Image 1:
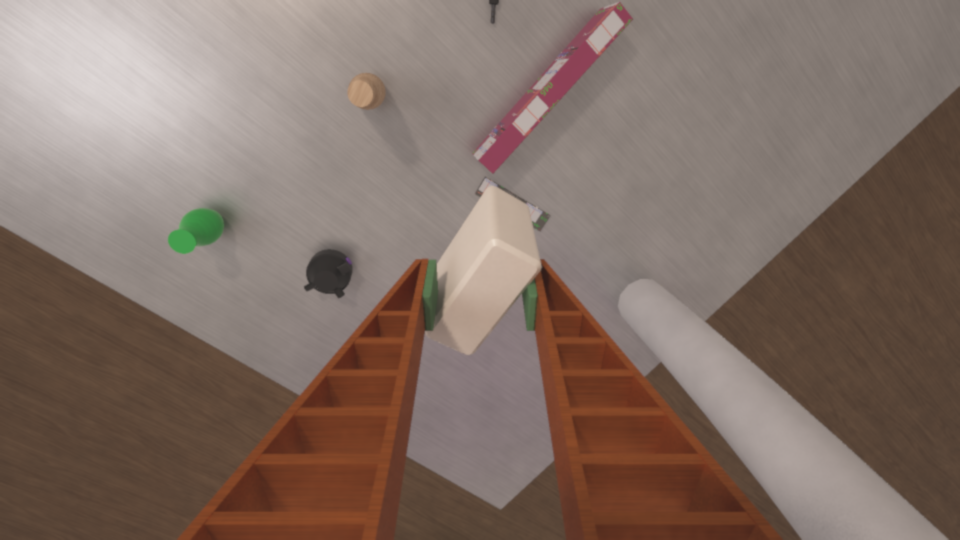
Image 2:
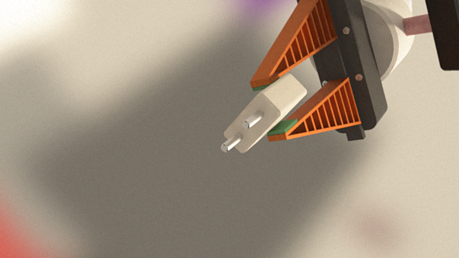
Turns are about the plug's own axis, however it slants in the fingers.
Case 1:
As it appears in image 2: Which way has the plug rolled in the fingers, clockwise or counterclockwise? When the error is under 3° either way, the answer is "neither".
Counterclockwise
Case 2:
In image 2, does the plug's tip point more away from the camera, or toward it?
Toward
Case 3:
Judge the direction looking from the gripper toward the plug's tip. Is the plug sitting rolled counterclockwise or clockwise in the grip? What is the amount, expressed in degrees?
Clockwise, 31.4°
